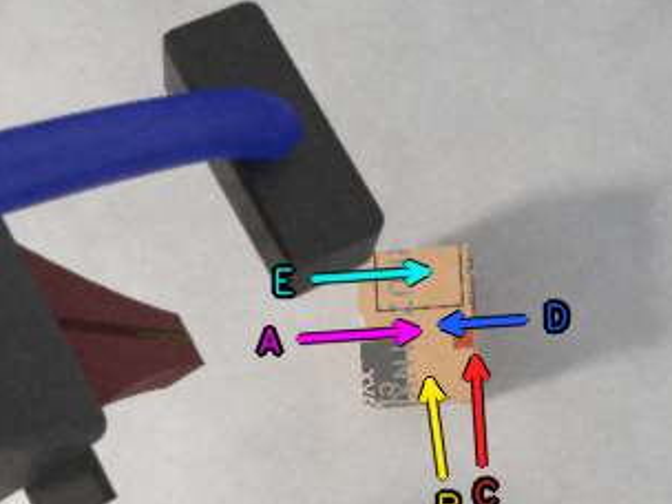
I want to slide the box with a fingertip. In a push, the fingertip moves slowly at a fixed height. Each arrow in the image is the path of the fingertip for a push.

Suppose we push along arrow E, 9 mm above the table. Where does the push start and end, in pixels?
From (314, 278) to (426, 271)

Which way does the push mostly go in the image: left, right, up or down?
right

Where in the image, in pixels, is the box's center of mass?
(421, 329)

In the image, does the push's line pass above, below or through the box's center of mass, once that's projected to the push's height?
Above it

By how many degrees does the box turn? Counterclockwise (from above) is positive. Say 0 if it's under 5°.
-40
